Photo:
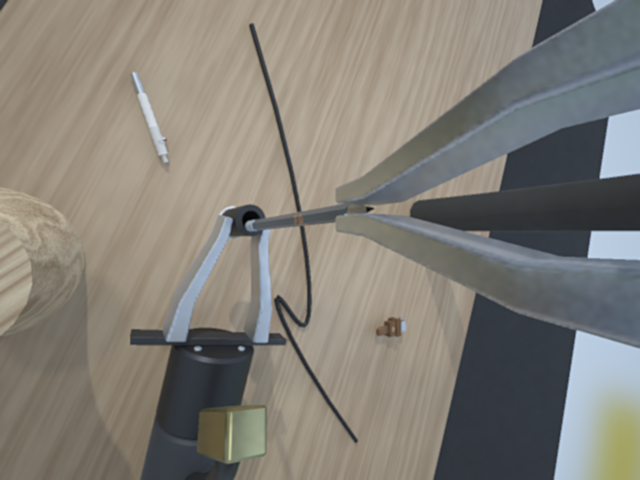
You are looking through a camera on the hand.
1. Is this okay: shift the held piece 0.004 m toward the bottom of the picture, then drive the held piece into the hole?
No. That move goes the wrong way. Shift the held piece 0.004 m toward the top of the picture. Then slide it straight in.

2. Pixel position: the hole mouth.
[251, 220]

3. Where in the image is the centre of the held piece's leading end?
[250, 226]

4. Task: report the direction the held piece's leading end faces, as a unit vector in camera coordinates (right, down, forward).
[-0.53, 0.01, 0.85]

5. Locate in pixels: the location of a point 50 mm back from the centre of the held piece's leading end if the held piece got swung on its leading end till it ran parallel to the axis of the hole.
[280, 223]

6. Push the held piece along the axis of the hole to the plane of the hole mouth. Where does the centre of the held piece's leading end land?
[249, 226]
